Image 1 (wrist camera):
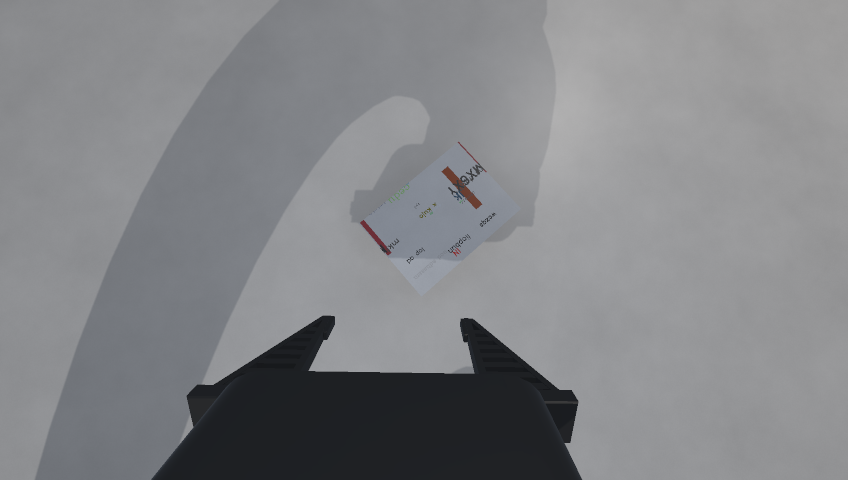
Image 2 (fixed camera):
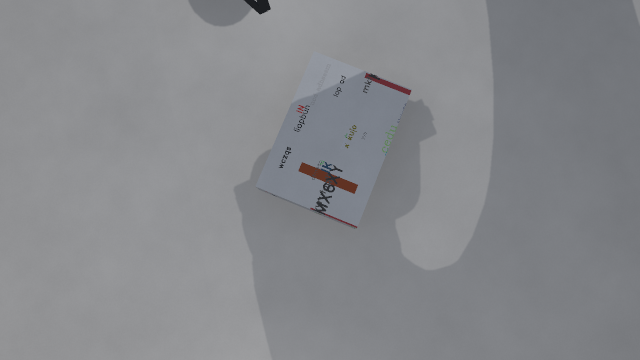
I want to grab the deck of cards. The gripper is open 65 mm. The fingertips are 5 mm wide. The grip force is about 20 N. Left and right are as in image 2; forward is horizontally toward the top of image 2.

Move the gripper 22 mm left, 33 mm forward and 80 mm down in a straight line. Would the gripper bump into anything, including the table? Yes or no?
Yes
